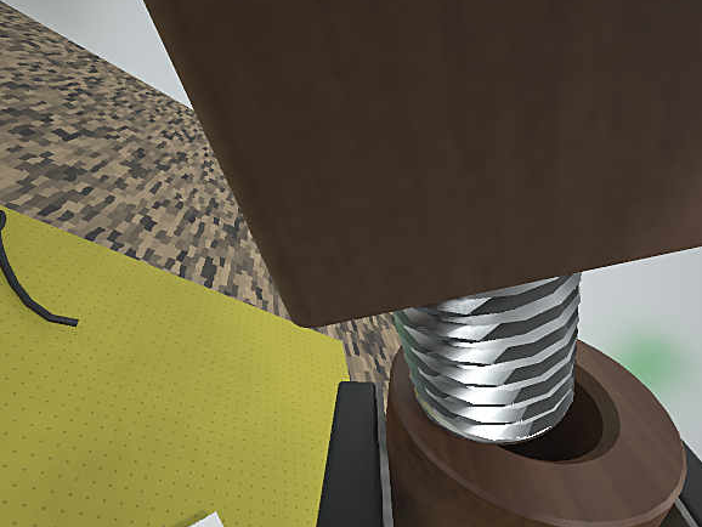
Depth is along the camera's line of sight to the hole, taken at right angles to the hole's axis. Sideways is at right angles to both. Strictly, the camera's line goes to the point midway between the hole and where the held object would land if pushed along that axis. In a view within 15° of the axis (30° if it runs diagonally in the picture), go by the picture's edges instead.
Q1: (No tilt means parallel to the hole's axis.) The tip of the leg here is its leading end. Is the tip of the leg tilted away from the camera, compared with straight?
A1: Yes
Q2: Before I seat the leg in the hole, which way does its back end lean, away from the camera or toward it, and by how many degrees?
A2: Toward the camera, by 14 degrees.
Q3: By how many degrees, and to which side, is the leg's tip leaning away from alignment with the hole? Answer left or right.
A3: 11 degrees, right
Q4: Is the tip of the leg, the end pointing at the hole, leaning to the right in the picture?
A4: Yes
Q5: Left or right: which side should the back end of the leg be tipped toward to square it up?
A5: Right
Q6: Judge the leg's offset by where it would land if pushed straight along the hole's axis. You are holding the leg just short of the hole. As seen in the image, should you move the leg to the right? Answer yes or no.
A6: Yes
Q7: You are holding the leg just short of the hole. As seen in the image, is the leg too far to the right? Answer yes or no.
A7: No
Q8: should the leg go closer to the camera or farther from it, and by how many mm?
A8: farther from the camera, 4.3 mm
